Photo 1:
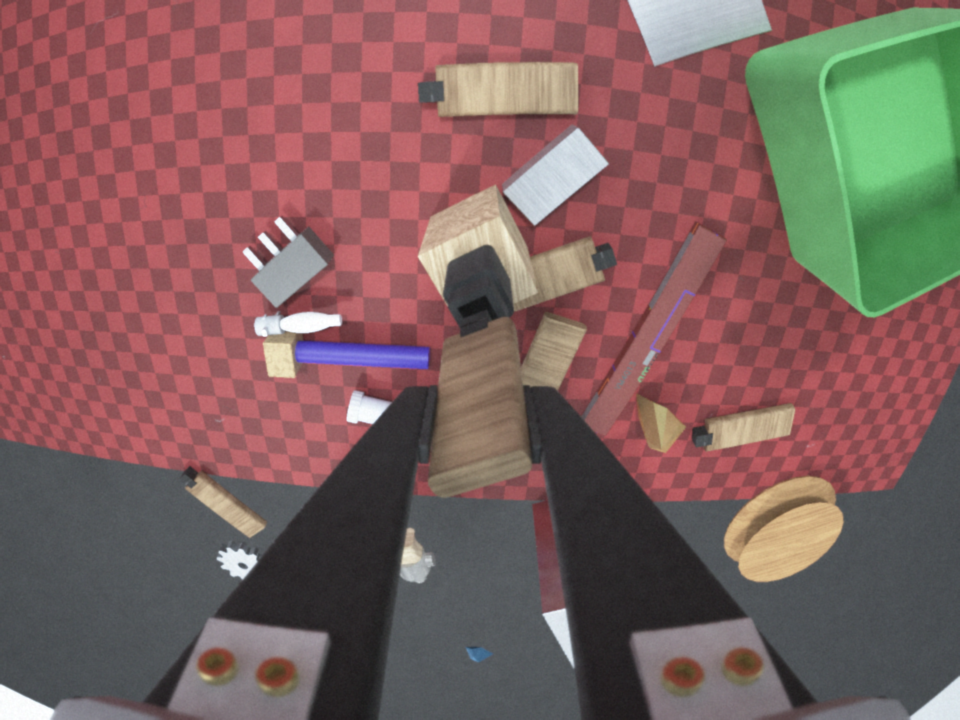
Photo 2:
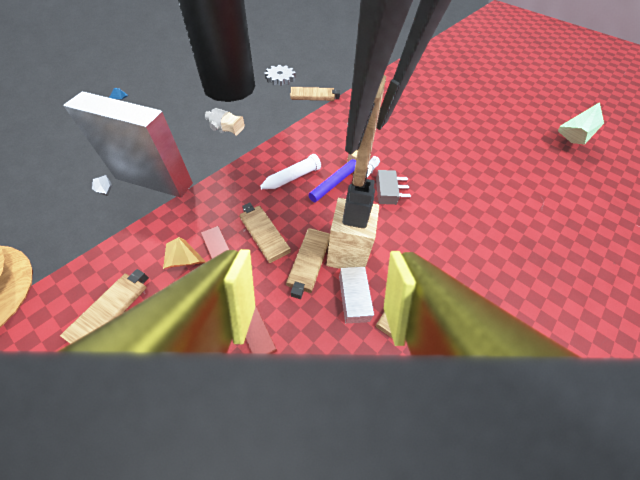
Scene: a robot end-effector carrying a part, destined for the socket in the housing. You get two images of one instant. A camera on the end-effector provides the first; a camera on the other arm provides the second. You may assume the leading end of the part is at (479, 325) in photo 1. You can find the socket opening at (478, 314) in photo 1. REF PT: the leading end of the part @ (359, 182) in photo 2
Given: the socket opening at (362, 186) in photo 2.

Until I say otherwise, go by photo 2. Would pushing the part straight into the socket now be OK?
Not yet. Twist the part 4° anticlockwise, as seen from its rear end. Move the part 2.8 mm to the right and 1.0 mm nearer to the camera. Then push it straight in.
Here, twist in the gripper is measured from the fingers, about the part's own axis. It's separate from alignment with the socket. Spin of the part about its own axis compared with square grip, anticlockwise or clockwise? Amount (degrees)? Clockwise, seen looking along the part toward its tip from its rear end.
23° anticlockwise
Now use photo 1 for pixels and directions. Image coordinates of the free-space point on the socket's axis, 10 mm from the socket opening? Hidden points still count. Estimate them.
(478, 328)
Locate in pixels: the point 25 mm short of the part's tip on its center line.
(479, 368)
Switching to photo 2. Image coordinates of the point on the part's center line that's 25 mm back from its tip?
(364, 153)
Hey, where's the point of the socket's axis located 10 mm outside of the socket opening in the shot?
(364, 175)
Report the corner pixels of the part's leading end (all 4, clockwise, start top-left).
(354, 177), (366, 179), (364, 188), (351, 185)
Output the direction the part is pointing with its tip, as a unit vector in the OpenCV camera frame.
[-0.02, 0.57, 0.82]
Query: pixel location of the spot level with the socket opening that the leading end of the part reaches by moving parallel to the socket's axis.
(358, 184)
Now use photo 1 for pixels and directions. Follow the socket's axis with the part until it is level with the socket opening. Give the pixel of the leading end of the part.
(479, 322)
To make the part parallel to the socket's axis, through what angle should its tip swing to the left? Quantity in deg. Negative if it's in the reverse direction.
0
